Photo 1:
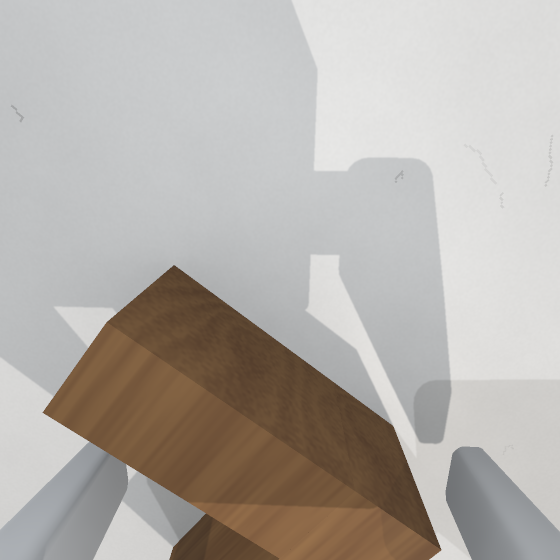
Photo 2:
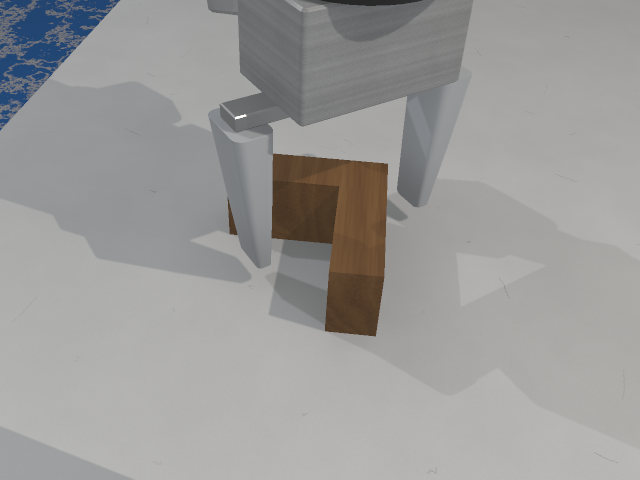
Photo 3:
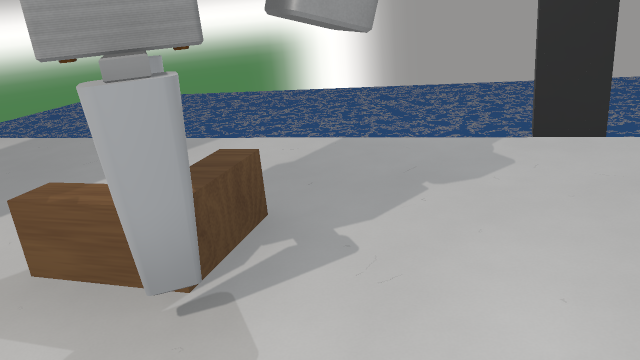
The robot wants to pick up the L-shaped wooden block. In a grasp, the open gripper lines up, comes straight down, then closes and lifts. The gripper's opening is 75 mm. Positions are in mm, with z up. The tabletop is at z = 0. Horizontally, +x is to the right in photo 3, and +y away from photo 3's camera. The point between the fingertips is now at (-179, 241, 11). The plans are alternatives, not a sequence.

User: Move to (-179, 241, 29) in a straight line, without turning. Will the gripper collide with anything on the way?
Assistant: No

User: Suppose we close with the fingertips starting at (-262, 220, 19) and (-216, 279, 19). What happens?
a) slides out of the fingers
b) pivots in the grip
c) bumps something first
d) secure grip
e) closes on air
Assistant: a

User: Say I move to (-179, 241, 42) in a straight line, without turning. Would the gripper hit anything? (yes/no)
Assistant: no

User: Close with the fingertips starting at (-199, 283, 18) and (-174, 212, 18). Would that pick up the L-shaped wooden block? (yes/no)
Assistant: yes

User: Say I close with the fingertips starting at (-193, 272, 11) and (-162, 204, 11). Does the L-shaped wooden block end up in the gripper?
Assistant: Yes

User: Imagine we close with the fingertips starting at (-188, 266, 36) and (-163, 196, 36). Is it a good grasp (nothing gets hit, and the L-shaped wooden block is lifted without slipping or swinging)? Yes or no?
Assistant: No

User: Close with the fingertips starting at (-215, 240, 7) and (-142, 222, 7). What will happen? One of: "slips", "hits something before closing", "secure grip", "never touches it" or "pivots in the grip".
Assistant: hits something before closing

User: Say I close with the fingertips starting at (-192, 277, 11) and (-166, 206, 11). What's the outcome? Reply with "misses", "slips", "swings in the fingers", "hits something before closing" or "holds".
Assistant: holds

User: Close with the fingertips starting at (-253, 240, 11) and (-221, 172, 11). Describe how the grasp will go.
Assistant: The fingers miss it, and close on air.

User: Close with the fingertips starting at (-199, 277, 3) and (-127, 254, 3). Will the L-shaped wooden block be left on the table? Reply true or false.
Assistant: false

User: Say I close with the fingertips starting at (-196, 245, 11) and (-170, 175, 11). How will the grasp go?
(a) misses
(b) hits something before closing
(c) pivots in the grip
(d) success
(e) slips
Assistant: b
